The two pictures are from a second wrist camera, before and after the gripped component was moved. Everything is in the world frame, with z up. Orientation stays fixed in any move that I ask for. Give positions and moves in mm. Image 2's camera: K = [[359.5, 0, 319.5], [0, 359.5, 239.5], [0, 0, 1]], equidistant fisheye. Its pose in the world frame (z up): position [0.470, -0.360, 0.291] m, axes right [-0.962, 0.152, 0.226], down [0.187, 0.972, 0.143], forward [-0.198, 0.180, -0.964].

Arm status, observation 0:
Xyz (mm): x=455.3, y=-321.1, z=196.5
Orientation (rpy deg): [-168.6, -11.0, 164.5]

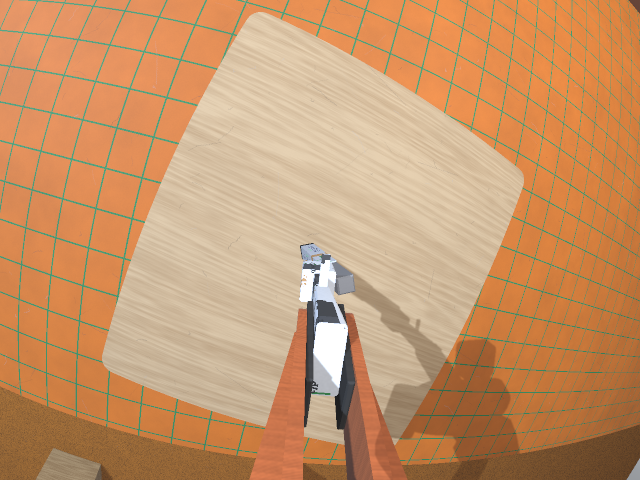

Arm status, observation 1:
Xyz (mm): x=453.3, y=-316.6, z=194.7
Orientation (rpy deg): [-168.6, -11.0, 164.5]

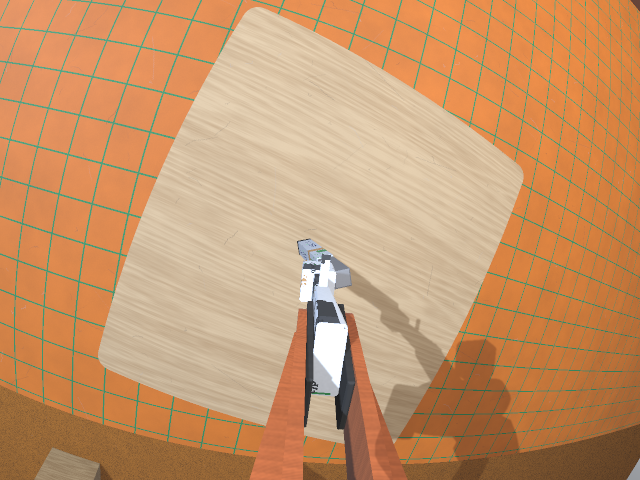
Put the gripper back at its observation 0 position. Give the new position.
x=455.3, y=-321.1, z=196.5

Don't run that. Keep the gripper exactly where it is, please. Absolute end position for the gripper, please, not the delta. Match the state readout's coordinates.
x=453.3, y=-316.6, z=194.7
